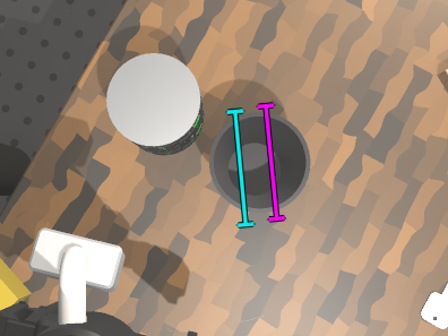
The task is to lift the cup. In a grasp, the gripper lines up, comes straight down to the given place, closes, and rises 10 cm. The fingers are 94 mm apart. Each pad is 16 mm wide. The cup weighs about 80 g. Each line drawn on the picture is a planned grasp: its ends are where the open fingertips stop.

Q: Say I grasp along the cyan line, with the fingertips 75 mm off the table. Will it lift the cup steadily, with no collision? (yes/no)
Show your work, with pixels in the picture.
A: Open fingertips: [235, 111] and [245, 224]
Way in: clear.
The fingers overlap it by 39 mm from their tips.
Width at the pads: 76 mm
Once gripped, the pads press on it about 10° from head-on.
Weight: about 80 g
Center of mass: [256, 166], 15 mm horizontally from the middle of where it's gripped
The pads can hold that.
Answer: yes
